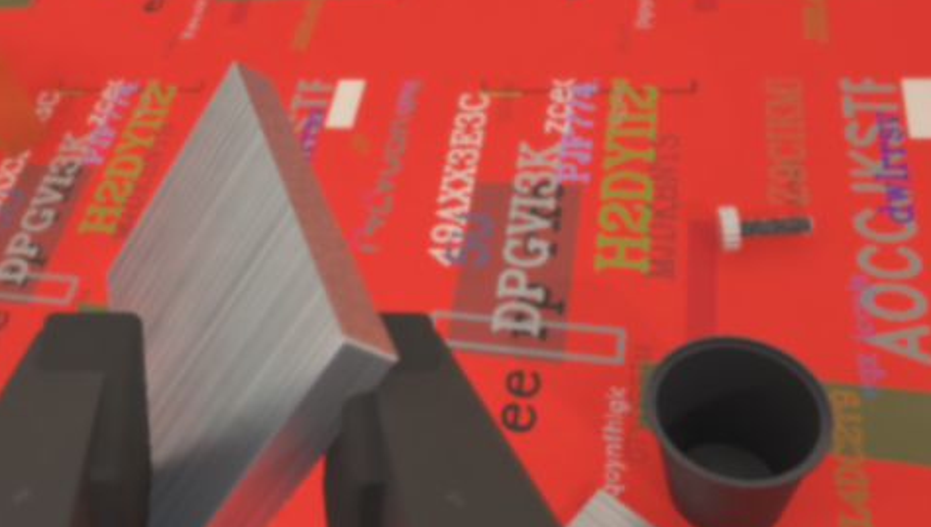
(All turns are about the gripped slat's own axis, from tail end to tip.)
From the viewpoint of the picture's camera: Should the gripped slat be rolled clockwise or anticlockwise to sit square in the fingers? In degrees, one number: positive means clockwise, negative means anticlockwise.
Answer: -31
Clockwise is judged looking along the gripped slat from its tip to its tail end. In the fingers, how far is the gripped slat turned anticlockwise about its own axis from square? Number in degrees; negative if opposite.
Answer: 31
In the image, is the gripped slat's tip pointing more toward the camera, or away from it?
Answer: Away
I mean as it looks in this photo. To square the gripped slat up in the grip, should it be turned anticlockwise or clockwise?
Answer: Anticlockwise
